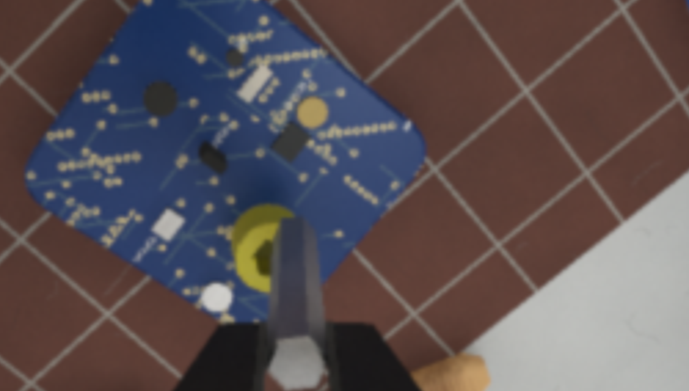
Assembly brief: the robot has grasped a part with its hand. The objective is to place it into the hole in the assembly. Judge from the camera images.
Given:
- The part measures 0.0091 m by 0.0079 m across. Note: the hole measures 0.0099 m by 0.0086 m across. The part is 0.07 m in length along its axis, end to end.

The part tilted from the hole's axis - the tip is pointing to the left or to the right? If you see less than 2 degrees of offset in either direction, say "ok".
Right
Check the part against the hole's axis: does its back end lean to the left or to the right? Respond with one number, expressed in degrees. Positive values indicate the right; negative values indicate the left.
-5
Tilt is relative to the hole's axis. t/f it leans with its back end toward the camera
true
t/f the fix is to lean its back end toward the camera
false
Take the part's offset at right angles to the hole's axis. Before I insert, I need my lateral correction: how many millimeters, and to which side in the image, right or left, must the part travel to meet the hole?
6.0 mm, left
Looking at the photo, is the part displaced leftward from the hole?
No
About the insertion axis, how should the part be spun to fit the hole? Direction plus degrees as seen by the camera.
CW 17°
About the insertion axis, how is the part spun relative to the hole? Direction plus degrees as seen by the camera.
CCW 17°
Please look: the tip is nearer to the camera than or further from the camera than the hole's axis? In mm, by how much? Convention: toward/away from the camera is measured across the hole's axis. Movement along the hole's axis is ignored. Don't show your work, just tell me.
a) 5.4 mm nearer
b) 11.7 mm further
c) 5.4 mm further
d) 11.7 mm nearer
a
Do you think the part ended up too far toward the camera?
Yes
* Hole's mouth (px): (273, 258)
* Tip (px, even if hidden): (294, 233)
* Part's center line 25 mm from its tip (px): (295, 269)
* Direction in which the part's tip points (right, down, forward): [0.00, -0.34, 0.94]
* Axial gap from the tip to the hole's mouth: 3.3 mm
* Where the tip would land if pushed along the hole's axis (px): (292, 228)
